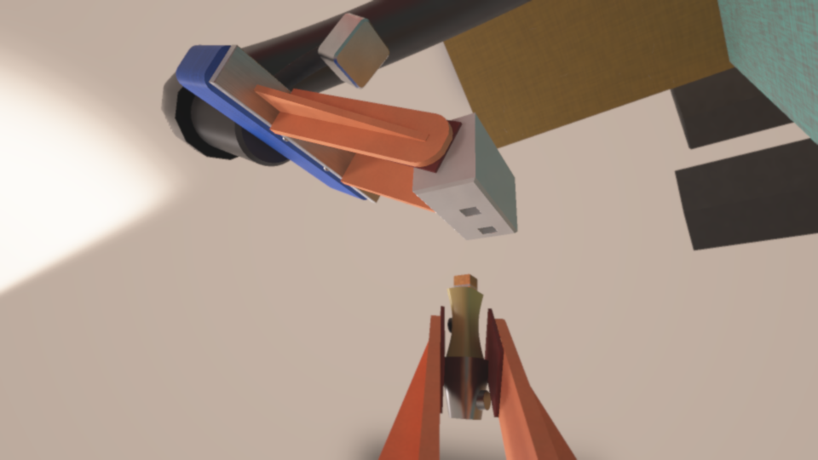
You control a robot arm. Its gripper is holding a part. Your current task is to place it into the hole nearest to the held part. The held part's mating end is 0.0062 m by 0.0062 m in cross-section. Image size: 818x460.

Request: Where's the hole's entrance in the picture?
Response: (470, 211)
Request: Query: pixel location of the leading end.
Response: (465, 277)
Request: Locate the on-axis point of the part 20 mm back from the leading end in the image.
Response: (465, 333)
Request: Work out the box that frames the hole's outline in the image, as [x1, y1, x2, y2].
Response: [459, 206, 481, 216]
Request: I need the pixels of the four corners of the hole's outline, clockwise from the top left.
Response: (459, 209), (475, 206), (481, 213), (465, 216)
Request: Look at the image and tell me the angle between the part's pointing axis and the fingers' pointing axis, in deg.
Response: 53
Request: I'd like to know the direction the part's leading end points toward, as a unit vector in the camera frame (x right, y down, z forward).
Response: [0.06, -0.91, 0.40]
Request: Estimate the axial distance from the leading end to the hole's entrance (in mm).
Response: 28.1
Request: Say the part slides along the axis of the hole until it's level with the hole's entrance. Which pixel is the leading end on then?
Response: (465, 207)
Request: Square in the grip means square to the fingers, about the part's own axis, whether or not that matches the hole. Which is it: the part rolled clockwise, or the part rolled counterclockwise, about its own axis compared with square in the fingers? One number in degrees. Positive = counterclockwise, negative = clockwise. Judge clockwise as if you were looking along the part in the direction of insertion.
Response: 31
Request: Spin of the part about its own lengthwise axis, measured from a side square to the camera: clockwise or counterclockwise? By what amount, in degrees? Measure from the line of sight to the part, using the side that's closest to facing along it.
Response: 26° counterclockwise
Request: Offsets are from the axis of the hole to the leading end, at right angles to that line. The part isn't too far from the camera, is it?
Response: No, it isn't.
